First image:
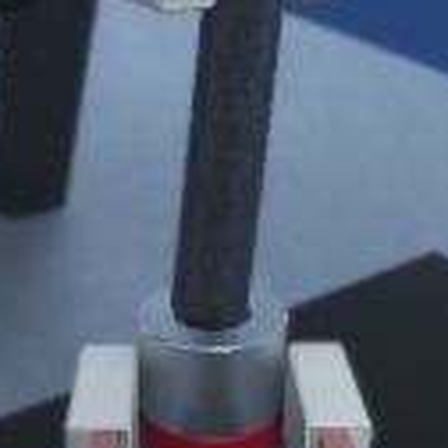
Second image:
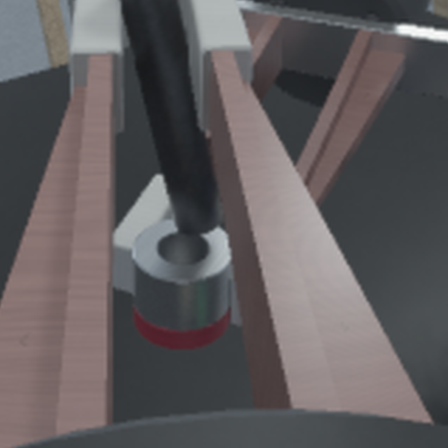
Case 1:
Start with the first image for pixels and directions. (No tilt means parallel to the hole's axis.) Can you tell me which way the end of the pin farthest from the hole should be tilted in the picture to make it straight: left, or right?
Left

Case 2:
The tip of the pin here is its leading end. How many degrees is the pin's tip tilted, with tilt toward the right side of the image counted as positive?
-6°

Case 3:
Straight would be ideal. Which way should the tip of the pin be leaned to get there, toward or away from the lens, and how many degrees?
Away from the lens, 11°

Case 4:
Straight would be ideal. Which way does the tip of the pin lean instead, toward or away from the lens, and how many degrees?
Toward the lens, 11°

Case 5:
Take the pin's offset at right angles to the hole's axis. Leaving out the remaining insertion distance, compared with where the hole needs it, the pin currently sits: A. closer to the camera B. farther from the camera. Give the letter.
A

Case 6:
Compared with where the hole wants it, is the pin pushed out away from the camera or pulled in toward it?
Pulled in

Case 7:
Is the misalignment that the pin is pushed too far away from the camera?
No
